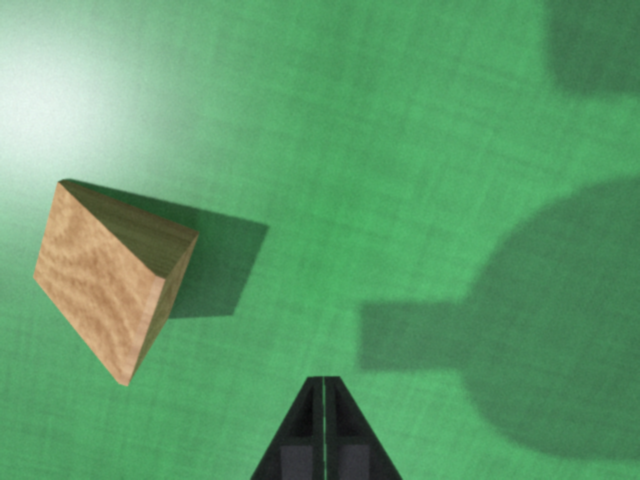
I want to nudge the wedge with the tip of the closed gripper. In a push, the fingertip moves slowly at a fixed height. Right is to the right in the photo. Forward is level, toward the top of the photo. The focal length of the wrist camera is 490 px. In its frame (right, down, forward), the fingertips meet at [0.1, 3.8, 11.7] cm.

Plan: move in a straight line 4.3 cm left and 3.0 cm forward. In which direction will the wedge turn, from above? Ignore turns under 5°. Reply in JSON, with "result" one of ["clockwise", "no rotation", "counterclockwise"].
{"result": "counterclockwise"}

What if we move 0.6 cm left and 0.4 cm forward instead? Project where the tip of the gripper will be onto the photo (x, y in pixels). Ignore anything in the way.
[300, 386]
